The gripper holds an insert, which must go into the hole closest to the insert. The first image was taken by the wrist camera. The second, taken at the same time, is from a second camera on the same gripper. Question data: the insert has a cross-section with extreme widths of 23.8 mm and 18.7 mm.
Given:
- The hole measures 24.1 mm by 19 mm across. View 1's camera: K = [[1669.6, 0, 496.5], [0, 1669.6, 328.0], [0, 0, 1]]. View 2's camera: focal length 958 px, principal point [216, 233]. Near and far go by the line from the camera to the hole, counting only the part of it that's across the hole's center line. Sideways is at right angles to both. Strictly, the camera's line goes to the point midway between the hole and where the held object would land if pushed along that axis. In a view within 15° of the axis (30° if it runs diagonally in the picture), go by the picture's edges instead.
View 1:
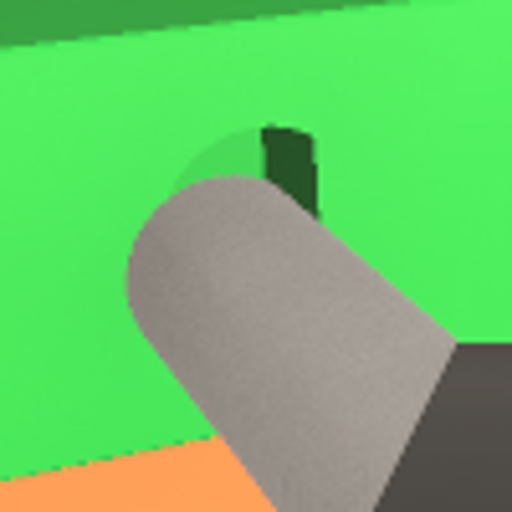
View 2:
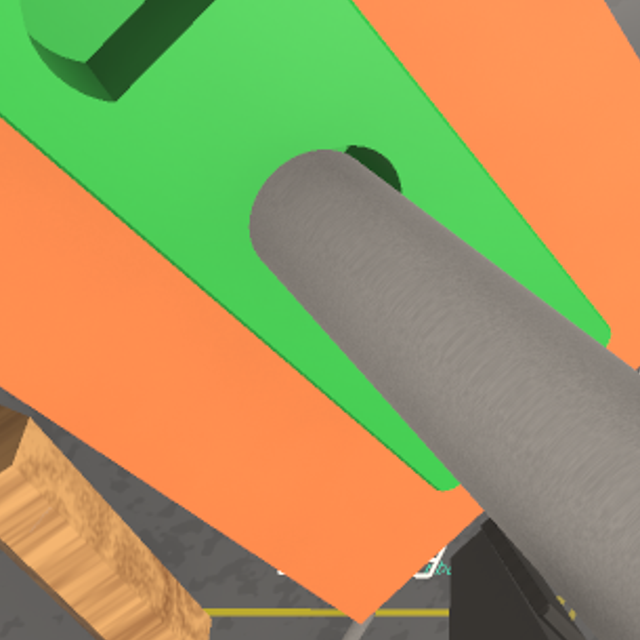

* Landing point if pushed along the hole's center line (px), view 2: [305, 207]
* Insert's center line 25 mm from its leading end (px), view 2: [382, 278]
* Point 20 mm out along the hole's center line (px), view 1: [316, 287]
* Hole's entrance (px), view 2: [340, 209]
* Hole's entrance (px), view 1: [262, 224]

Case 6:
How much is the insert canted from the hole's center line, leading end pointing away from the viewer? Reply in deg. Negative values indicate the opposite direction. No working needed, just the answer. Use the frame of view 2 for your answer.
-2

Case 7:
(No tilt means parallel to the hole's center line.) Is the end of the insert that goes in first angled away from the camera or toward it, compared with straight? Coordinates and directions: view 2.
toward
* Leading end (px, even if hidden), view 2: [309, 211]

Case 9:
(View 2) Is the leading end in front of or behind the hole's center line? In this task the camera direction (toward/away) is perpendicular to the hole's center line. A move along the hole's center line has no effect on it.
In front

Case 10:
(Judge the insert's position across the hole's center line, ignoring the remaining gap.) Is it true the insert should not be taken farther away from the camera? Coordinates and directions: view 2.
No
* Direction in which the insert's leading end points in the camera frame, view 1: [-0.44, -0.36, 0.82]
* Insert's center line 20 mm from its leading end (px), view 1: [281, 331]
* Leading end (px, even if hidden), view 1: [223, 270]
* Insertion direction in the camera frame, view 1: [-0.41, -0.39, 0.83]
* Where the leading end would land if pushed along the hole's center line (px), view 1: [219, 265]

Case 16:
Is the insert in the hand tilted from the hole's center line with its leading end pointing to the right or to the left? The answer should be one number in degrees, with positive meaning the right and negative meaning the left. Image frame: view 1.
-2

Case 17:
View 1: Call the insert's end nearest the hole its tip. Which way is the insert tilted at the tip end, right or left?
Left
